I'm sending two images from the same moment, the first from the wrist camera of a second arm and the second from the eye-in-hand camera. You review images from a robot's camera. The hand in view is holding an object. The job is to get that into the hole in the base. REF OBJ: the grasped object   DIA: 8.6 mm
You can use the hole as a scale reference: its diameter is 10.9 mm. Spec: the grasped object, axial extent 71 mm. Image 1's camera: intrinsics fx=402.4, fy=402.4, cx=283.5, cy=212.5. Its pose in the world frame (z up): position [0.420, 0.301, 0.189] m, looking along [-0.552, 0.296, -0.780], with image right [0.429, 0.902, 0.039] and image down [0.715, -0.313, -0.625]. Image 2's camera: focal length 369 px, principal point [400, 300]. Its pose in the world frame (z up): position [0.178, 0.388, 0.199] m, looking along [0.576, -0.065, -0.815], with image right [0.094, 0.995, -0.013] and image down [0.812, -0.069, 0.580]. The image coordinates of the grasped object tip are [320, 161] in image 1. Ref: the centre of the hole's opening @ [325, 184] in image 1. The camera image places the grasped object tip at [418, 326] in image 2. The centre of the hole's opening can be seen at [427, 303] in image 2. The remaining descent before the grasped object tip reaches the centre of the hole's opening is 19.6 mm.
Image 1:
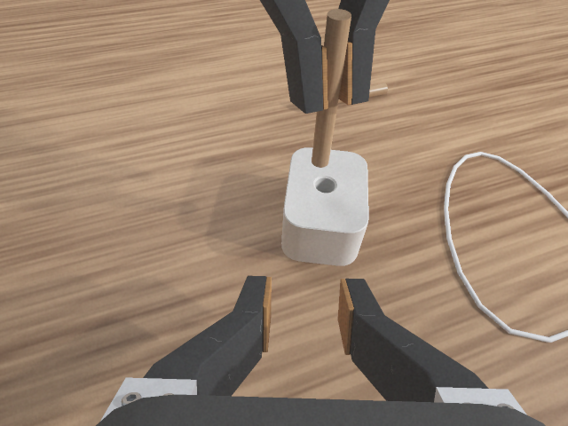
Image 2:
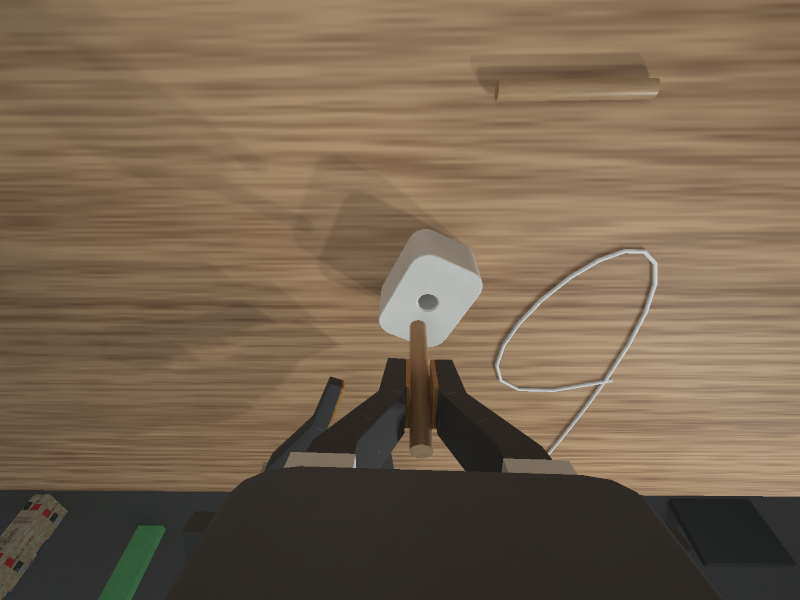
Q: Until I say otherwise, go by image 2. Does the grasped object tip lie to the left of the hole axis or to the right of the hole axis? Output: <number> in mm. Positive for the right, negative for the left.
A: -6
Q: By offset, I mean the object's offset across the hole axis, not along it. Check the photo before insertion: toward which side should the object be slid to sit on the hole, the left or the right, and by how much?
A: The right, 6 mm
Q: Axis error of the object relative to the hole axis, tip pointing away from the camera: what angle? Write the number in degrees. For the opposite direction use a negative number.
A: 1
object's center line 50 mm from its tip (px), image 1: [332, 69]
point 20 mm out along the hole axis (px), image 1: [330, 156]
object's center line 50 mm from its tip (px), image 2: [420, 403]
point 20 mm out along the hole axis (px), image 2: [429, 325]
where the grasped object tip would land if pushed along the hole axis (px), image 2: [417, 304]
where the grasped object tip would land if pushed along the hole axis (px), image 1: [316, 188]
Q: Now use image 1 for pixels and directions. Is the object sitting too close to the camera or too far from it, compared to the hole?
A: Too close
